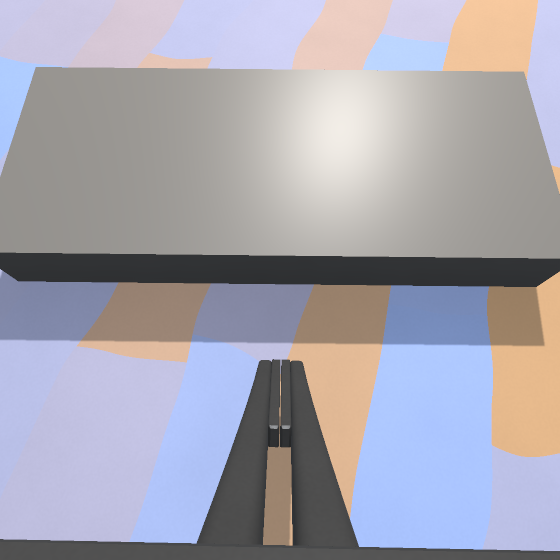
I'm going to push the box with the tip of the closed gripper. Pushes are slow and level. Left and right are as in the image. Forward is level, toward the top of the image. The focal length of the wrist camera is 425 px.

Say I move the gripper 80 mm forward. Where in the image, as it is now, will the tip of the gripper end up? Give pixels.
(279, 142)

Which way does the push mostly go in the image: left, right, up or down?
up

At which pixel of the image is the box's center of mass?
(278, 173)

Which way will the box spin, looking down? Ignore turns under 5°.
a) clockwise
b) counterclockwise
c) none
c
